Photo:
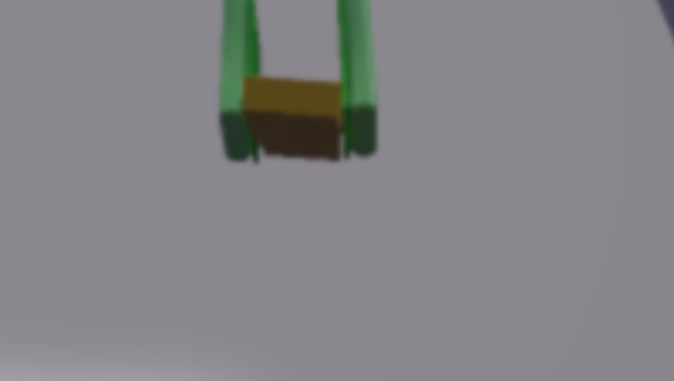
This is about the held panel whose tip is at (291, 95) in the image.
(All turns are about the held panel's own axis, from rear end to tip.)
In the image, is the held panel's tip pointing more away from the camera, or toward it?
Toward
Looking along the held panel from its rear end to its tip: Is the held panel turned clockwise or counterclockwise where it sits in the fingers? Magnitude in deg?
6.7° counterclockwise
